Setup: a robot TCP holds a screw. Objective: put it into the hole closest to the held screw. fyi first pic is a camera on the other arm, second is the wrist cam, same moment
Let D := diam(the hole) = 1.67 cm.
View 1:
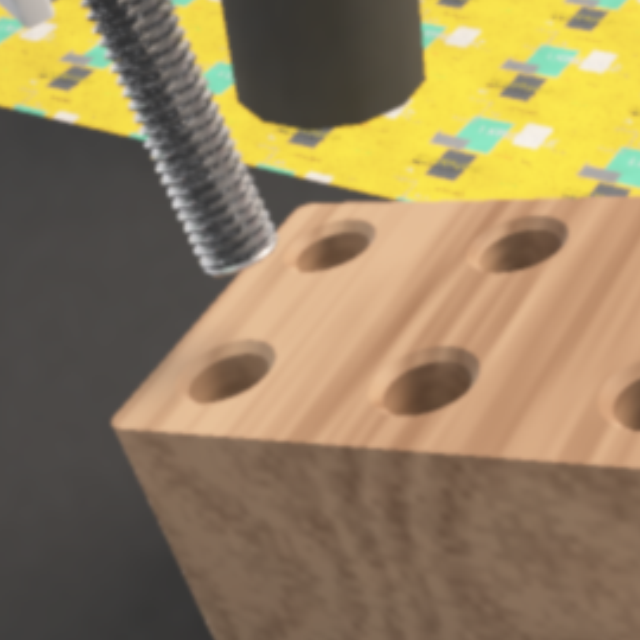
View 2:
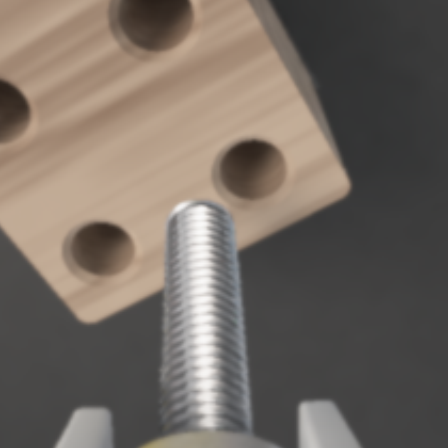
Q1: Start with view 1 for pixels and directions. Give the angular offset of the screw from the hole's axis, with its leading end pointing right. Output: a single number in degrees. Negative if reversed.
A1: +2.6
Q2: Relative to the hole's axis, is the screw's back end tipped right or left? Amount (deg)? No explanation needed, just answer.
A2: Left, 2.6°
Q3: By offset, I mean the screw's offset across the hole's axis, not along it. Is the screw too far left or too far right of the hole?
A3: right
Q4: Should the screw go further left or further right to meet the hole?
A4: left
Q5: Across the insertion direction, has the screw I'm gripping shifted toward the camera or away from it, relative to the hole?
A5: It has shifted away from the camera.
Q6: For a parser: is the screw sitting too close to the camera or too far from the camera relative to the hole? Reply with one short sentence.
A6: It is too far from the camera.
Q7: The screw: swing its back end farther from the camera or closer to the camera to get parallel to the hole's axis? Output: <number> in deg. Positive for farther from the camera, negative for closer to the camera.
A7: -7.0
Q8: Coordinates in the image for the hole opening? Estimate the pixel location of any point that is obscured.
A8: [225, 370]
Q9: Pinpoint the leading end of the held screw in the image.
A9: [242, 256]
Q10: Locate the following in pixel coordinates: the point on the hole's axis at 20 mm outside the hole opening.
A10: [189, 285]
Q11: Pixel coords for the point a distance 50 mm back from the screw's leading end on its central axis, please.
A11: [133, 19]
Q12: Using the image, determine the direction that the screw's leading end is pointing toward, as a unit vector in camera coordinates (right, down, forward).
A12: [0.38, 0.85, 0.38]
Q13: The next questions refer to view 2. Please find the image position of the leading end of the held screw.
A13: [200, 225]
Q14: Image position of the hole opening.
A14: [253, 173]
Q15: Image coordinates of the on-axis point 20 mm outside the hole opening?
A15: [259, 214]
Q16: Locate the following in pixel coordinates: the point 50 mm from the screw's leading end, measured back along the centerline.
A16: [205, 400]
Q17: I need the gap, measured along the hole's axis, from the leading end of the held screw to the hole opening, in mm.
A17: 18 mm
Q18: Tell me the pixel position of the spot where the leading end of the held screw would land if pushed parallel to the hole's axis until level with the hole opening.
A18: [199, 188]
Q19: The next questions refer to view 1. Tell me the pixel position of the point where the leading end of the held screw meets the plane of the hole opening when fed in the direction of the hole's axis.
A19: [272, 330]
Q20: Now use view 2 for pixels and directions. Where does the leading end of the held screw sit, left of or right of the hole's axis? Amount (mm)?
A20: Left, 13 mm
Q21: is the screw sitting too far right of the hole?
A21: no
